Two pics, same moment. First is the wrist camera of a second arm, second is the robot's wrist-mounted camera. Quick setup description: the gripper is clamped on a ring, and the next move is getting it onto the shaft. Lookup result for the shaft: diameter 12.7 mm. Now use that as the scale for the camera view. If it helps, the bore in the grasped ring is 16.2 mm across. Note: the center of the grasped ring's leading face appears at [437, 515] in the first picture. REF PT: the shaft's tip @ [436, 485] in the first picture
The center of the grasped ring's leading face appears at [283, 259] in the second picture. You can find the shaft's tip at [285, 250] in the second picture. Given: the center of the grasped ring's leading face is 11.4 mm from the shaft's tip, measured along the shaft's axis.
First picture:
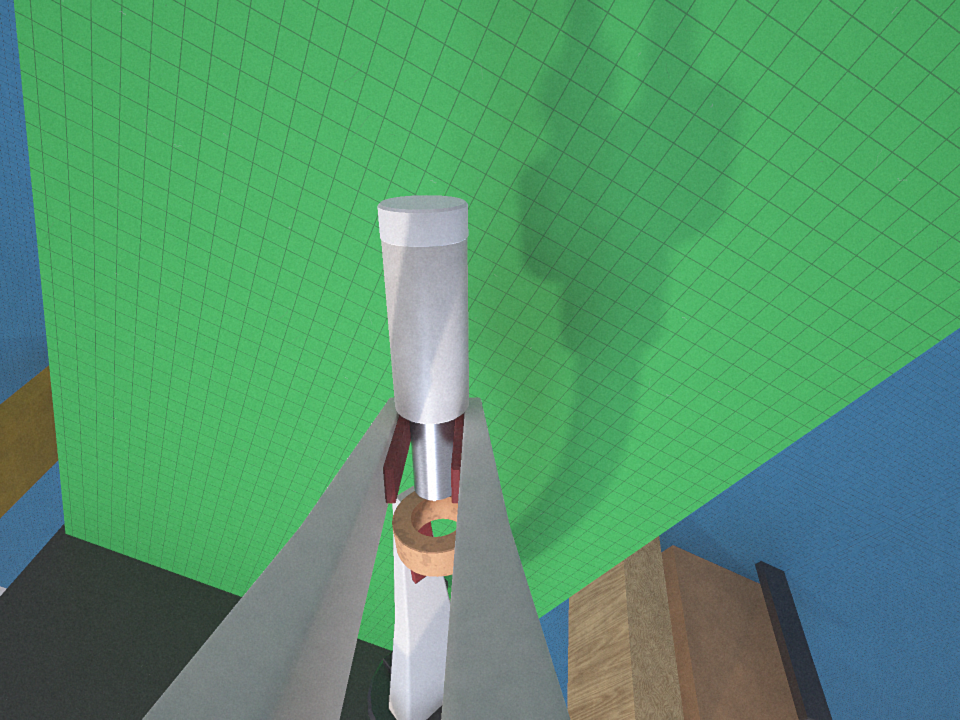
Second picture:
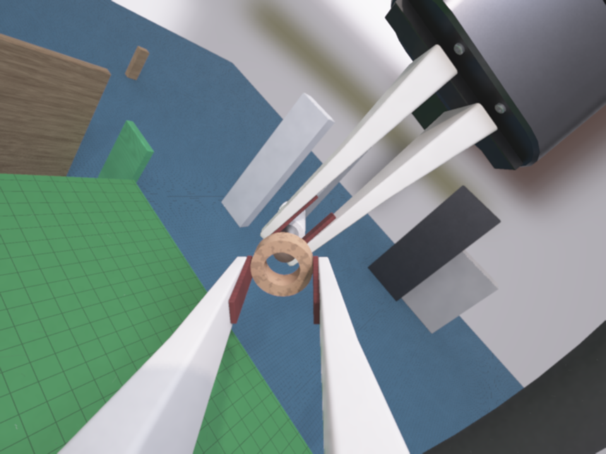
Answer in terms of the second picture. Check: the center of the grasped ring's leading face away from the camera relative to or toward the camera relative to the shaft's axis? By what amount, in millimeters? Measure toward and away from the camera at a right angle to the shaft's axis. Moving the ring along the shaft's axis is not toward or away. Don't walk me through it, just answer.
Away, 0.1 mm
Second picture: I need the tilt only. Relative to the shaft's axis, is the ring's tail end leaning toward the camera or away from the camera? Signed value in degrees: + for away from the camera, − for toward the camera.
+4
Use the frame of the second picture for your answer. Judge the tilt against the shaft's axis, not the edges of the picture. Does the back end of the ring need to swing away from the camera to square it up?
No
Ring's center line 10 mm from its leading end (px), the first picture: [440, 538]
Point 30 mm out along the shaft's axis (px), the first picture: [439, 560]
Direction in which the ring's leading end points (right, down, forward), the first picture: [-0.04, -0.87, -0.50]
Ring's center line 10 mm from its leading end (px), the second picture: [281, 269]
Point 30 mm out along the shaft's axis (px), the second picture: [280, 275]
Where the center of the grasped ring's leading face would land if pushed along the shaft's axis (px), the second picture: [285, 251]
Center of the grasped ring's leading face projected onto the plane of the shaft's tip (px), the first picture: [436, 485]
